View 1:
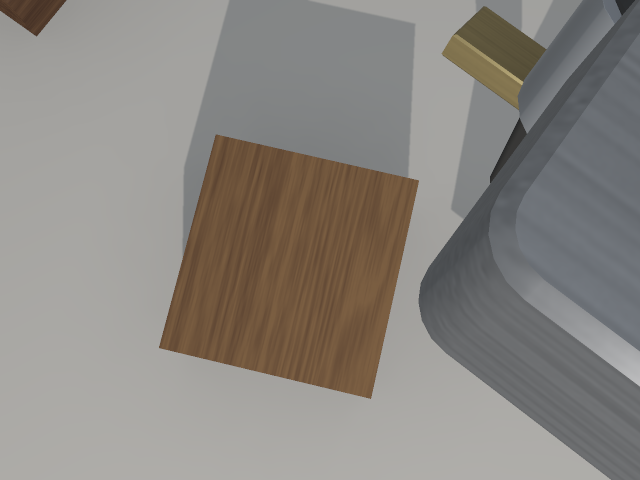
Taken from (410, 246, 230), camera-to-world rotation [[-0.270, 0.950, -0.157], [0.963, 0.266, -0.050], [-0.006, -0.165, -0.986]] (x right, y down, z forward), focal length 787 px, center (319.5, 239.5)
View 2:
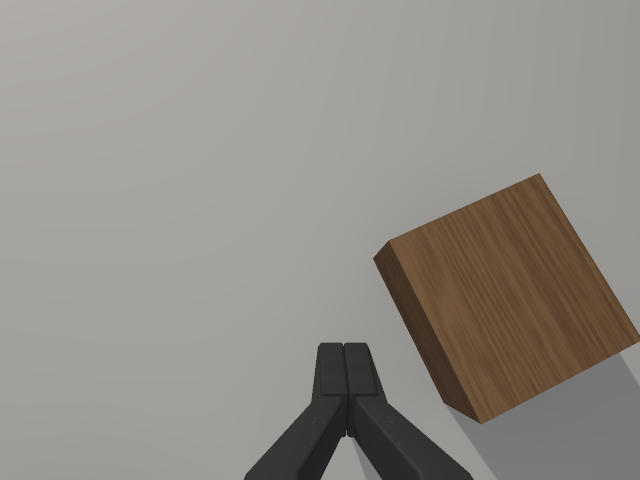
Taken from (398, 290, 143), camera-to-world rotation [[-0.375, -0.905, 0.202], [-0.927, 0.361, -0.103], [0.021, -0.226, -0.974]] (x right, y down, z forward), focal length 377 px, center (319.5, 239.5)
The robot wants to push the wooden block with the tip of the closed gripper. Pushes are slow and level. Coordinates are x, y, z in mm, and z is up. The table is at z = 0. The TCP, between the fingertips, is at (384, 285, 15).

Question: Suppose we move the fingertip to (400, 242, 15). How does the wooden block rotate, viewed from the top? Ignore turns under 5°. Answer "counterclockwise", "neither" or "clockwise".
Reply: clockwise
